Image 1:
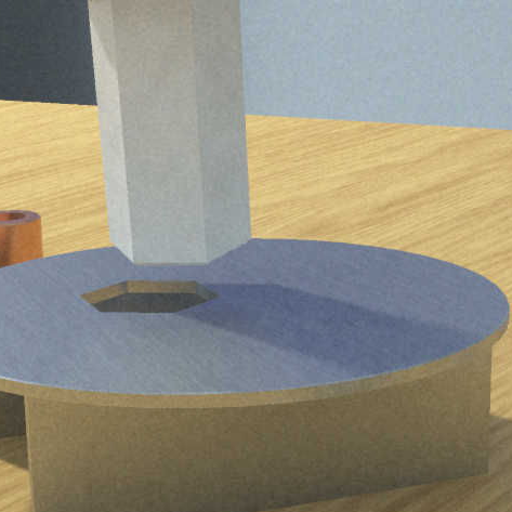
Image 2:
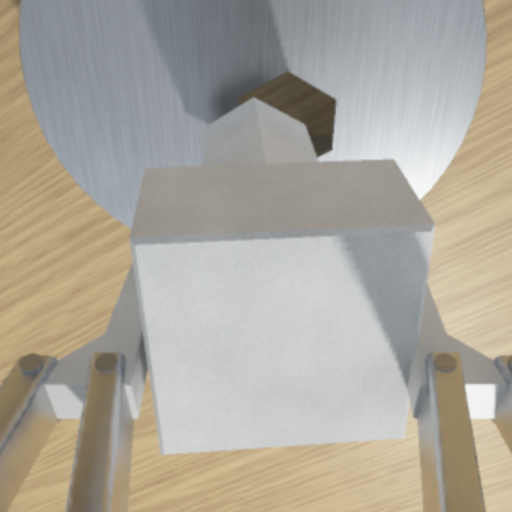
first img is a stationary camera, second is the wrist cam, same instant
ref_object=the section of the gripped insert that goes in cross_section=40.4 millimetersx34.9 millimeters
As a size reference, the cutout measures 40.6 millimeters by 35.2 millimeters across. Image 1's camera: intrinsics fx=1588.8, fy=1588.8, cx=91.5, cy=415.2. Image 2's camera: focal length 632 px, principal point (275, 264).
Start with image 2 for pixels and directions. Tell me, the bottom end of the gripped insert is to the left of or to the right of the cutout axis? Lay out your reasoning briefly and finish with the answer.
Tip at (254, 152), cutout at (286, 124)
Gap along the axis ≈ 12.8 mm
Pushed straight in, it lands at (255, 135)
Its miss has a component of 30.5 px left
Scale that way ≈ 2.72 px/mm
Offset = 30.5 / 2.72 = 11.2 mm
So: left
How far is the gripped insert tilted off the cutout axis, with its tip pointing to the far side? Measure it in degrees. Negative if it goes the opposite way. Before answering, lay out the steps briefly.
Tip at (254, 152)
50 mm back along its center line: (264, 217)
If it were straight, that would be at (250, 236)
The difference has a component of 17.4 px to the near side
At about 2.82 px/mm, that's 17.4 / 2.82 = 6.2 mm
Its tail end leans asin(6.2 / 50) = 7° that way, so its tip points to the far side
So: 7
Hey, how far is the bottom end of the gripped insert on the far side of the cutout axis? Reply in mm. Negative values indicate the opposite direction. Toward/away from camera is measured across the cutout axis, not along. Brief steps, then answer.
Image 2: tip at (254, 152), cutout at (286, 124)
Image 1: tip at (180, 243), cutout at (149, 296)
Let g be the gap along the axis, d the offset away from image 2's camera, and s the offset to the right in image 2
s ≈ -11.2 mm
In image 2 it looks 9.2 mm out along the axis: 0.44 g + 0.89 d + 0.05 s = 9.2
In image 1 it looks 14.3 mm out along the axis: 0.97 g + 0.24 d - 0.08 s = 14.3
Solving: g = 12.7 mm, d = 4.7 mm
So: 4.7
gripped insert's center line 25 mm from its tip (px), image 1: (174, 158)
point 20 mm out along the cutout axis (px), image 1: (146, 225)
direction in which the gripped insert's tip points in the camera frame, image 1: [0.09, 0.89, 0.45]
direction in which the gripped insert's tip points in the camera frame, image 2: [-0.08, -0.52, 0.85]
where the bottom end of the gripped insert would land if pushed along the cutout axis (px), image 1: (181, 287)
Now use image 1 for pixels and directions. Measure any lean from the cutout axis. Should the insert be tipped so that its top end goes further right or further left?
right
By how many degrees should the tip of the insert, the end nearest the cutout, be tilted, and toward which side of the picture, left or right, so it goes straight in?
2° to the left
